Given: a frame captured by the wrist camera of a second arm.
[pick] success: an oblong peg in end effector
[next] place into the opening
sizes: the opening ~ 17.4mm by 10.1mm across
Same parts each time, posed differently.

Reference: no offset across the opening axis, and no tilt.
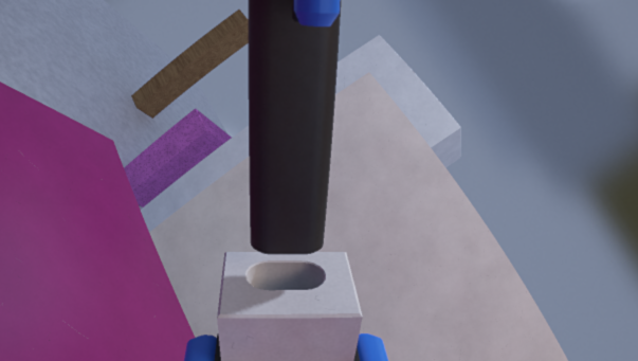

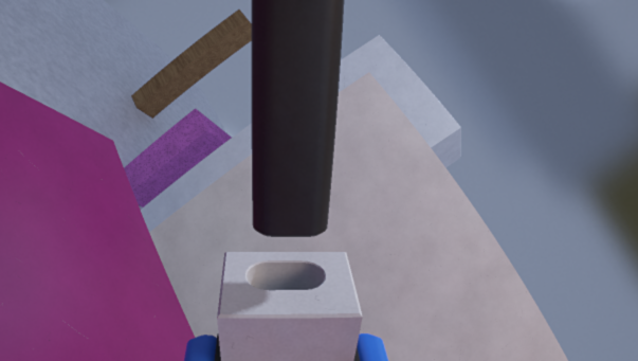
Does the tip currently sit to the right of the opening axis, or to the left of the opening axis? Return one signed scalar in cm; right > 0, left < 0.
0.05
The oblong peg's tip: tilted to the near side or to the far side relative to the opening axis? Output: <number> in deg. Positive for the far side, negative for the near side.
0
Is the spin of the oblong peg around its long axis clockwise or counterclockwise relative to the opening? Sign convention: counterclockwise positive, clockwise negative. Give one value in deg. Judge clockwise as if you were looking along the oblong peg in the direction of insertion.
0

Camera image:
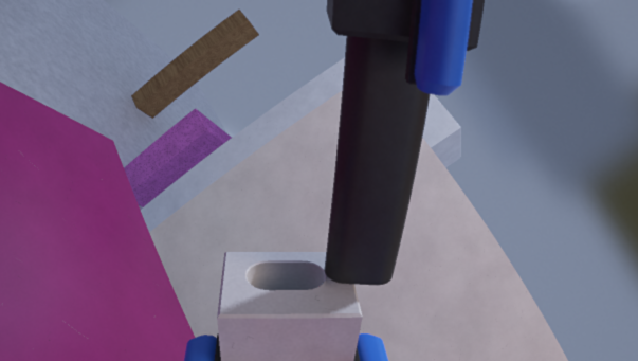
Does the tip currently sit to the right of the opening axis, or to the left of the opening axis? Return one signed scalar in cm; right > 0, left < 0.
1.60
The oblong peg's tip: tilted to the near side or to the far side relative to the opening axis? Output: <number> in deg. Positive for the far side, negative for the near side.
3
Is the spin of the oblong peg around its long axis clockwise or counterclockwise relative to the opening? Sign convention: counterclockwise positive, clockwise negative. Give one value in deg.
-5
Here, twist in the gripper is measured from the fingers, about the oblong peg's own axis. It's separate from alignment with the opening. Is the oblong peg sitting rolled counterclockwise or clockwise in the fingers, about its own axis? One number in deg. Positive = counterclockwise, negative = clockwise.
-5

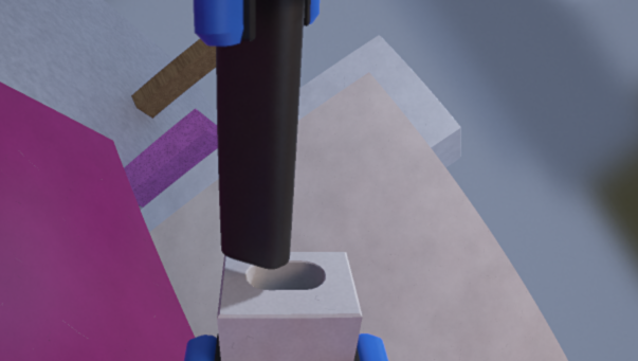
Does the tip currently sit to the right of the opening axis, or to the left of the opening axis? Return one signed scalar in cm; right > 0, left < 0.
-0.68
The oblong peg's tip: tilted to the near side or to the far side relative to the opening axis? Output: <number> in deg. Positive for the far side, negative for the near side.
0
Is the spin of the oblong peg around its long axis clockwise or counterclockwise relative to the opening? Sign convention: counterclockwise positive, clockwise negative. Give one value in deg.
-24

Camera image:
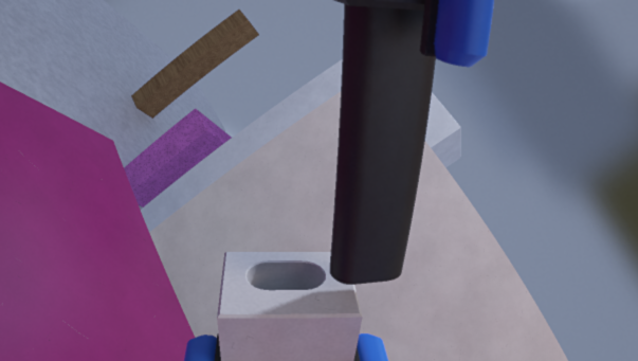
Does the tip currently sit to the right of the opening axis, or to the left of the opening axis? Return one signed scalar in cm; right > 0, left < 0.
1.70
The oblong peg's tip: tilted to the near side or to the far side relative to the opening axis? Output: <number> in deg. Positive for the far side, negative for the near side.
2
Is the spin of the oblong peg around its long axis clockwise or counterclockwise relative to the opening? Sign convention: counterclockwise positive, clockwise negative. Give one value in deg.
6
